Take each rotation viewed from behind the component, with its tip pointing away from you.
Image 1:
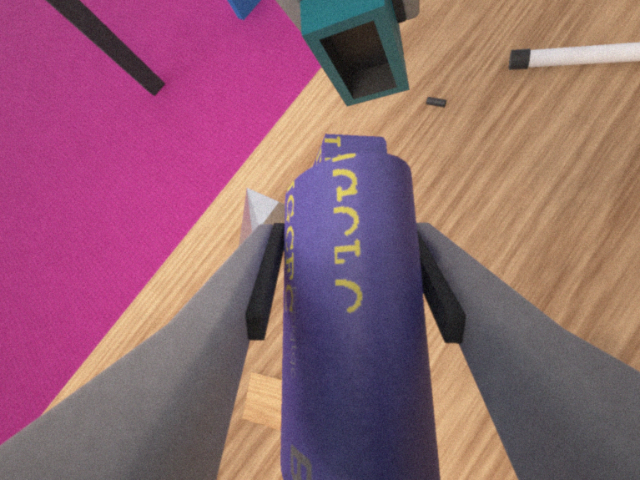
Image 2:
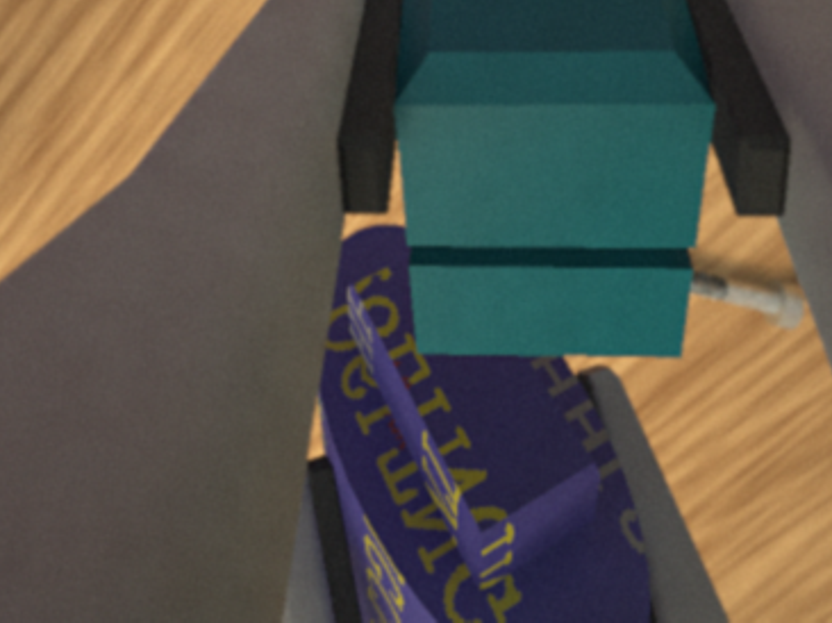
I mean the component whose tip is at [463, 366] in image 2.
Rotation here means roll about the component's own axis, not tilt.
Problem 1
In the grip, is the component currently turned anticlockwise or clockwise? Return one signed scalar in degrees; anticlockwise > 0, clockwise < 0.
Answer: -10
